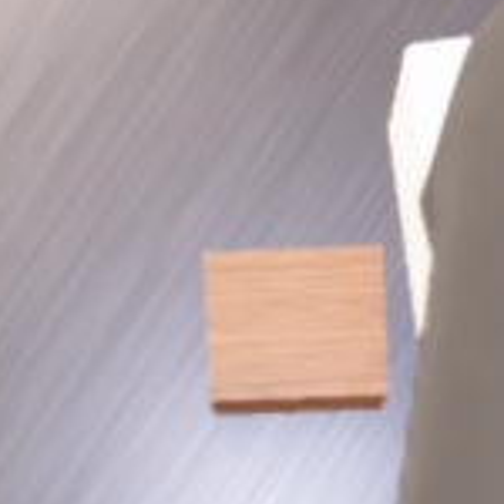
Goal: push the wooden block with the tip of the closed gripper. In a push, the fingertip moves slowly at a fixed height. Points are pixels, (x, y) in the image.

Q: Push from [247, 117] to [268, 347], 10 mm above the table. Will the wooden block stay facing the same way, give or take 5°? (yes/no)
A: no

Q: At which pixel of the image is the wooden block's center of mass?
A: [295, 333]

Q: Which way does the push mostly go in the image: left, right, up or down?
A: down
